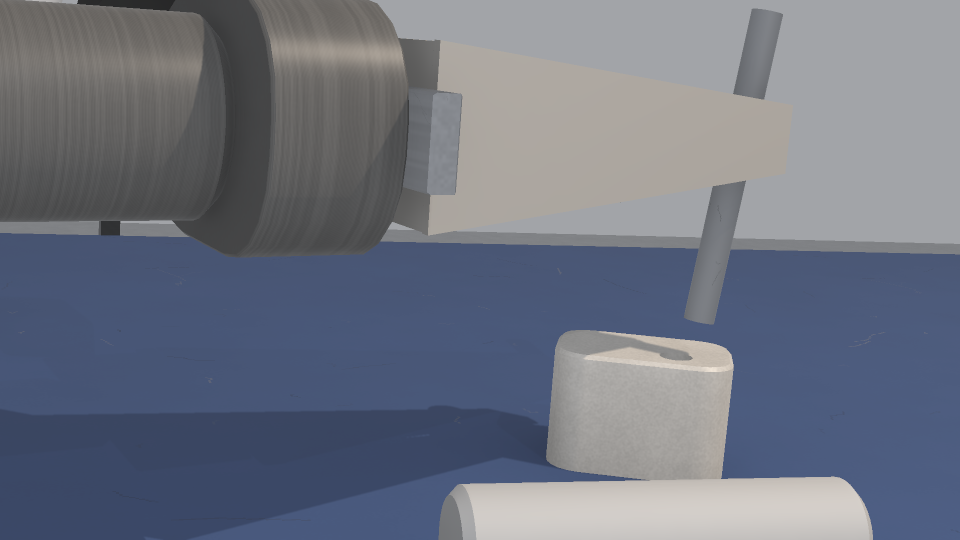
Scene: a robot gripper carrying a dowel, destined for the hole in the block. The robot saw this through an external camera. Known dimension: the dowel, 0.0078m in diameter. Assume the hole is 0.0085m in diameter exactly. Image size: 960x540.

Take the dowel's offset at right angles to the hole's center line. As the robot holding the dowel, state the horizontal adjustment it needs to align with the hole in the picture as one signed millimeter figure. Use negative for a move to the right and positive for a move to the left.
+4.8 mm
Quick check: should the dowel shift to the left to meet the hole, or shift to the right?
It should shift to the left.
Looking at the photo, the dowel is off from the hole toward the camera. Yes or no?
No
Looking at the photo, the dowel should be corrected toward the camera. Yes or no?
Yes
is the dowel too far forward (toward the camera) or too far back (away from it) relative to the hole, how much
too far back, 2.6 mm
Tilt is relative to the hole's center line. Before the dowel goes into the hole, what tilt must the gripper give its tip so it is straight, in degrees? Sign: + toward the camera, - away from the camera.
-4°
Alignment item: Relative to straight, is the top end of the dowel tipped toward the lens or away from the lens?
The top end is tipped 4° away from the lens.
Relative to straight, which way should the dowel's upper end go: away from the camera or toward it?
Its upper end should go toward the camera.
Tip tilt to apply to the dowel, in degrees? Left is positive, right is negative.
-6°
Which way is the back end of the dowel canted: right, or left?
It's canted right.
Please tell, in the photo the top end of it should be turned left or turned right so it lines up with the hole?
left
